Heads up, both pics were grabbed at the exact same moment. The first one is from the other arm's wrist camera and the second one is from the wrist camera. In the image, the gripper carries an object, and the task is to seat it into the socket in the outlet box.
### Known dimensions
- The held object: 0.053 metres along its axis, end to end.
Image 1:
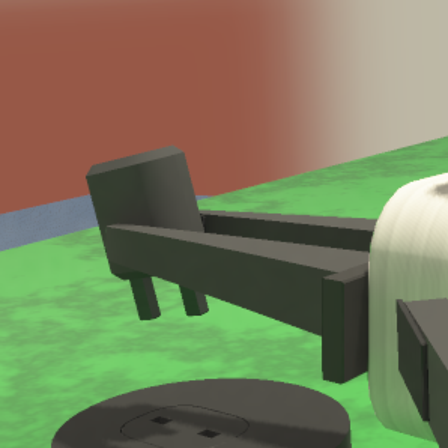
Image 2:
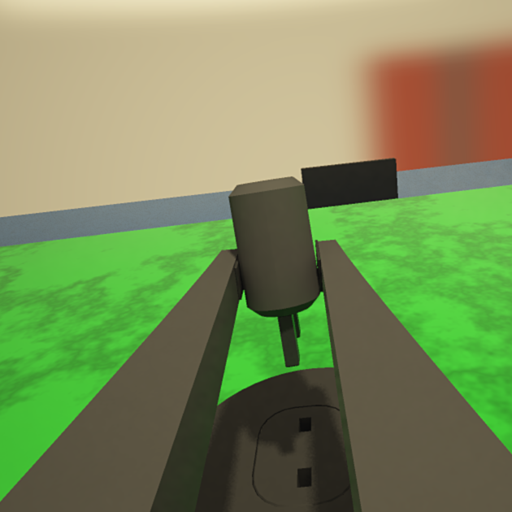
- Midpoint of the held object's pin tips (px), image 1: [173, 316]
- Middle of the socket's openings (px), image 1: [184, 427]
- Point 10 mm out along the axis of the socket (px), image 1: [182, 397]
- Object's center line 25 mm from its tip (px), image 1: [154, 241]
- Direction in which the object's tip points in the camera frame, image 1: [0.24, 0.97, 0.09]
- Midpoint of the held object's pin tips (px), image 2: [294, 348]
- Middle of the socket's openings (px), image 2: [304, 448]
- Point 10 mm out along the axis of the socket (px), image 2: [301, 423]
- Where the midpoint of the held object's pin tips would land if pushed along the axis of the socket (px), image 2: [305, 446]
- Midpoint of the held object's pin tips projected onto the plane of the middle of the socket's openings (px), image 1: [182, 425]
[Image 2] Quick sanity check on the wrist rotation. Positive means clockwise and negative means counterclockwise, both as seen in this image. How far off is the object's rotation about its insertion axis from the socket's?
-2°
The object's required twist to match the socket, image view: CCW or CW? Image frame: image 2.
CW
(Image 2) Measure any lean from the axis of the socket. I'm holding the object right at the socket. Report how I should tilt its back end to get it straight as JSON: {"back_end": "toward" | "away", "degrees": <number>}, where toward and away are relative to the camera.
{"back_end": "toward", "degrees": 11}
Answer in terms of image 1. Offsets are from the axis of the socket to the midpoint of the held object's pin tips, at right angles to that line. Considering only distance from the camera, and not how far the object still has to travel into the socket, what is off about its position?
It is too far from the camera
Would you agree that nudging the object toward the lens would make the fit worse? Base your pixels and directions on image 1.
No
